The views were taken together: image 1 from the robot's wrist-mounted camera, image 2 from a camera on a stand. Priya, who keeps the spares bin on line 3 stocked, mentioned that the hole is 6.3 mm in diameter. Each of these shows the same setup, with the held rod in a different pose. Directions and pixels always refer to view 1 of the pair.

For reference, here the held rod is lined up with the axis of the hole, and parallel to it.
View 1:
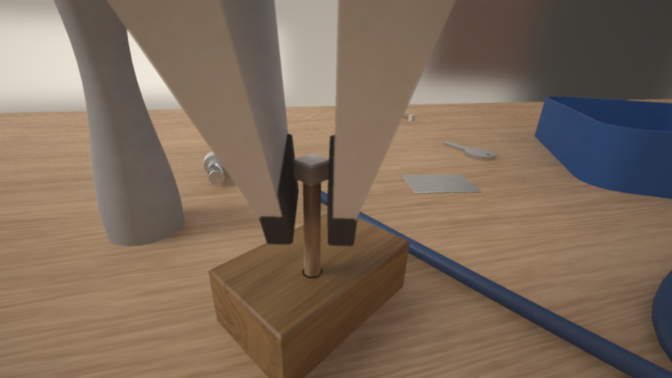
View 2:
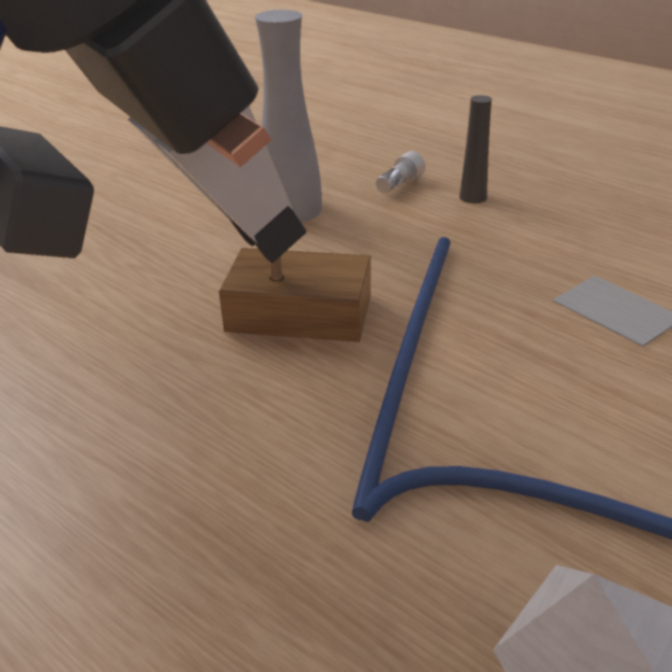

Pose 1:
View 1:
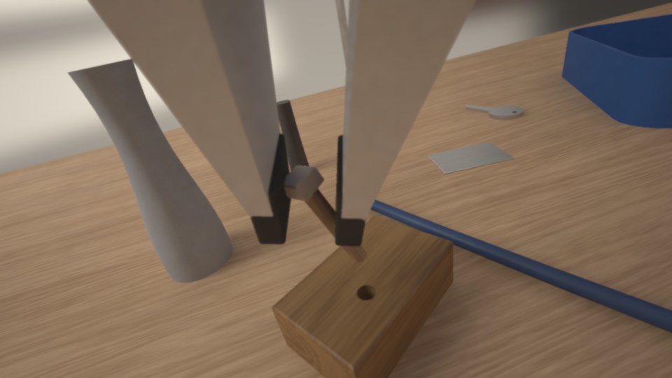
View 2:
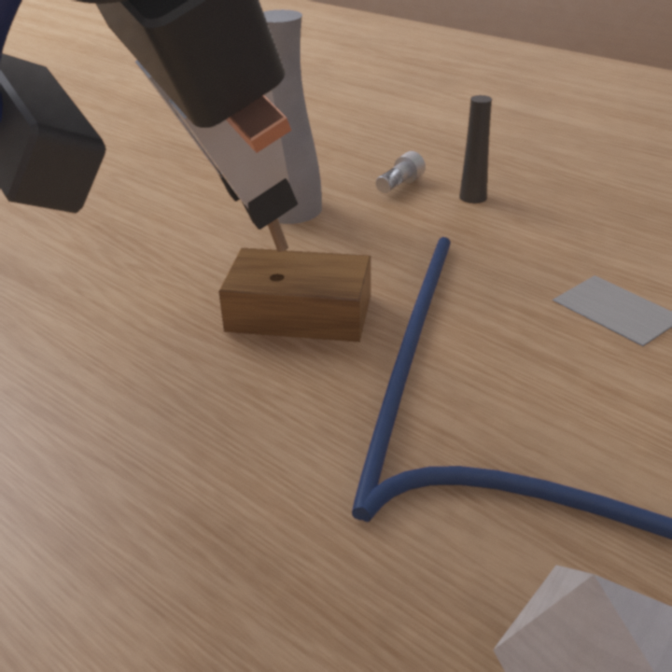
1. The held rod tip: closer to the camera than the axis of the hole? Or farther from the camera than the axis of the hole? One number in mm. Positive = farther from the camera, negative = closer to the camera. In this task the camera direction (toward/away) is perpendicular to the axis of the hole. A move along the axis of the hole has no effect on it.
3.9
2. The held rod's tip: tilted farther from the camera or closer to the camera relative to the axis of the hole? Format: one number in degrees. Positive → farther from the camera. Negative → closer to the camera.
7
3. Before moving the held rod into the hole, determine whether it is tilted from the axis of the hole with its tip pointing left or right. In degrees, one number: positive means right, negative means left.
19
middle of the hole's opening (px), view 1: (366, 292)
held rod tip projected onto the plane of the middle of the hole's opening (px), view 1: (365, 283)

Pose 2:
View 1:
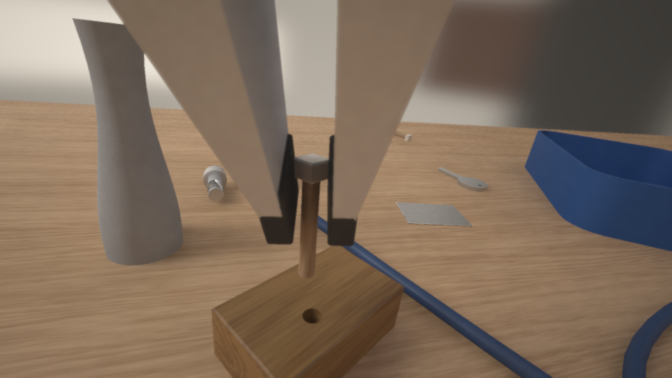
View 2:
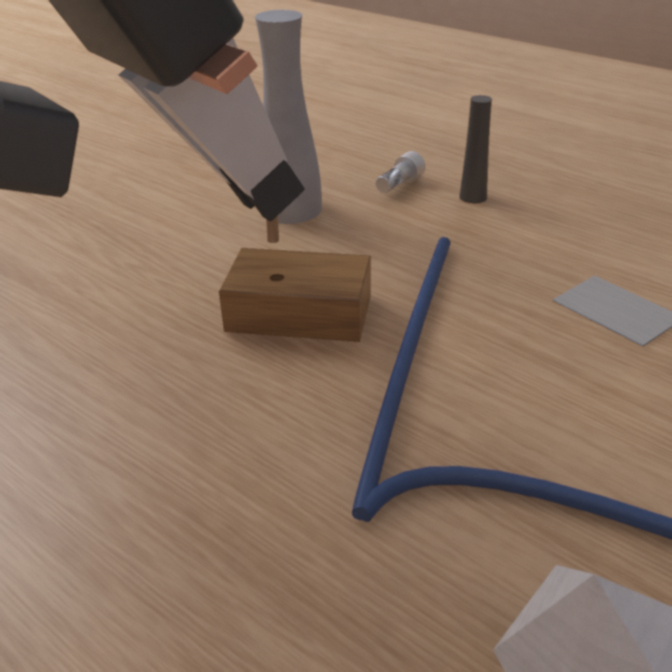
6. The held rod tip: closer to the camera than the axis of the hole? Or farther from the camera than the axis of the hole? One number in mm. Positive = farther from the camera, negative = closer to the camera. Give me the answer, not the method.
1.2
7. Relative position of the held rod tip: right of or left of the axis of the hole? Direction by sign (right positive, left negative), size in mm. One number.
-3.0
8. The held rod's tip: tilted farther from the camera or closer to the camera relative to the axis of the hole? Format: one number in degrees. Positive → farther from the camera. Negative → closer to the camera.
-3
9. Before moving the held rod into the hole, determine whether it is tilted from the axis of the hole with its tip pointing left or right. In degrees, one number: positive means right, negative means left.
2
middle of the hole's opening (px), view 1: (312, 315)
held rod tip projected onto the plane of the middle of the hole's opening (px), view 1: (303, 312)
